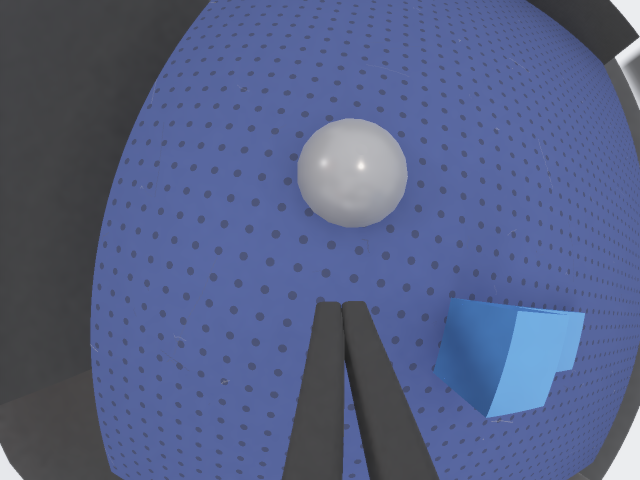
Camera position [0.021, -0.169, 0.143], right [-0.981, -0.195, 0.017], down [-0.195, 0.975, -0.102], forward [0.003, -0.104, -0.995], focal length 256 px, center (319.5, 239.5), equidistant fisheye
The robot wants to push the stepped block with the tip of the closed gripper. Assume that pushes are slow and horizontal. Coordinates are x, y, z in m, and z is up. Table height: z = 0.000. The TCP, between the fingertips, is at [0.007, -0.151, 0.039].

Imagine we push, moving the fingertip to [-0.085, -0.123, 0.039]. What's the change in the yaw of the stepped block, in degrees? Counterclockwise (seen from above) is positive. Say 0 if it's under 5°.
22

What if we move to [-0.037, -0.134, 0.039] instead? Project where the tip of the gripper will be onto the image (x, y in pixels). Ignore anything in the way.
[425, 363]

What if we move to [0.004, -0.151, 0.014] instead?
[341, 307]

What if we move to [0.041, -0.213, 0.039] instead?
[291, 156]

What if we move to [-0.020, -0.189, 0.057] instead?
[436, 230]
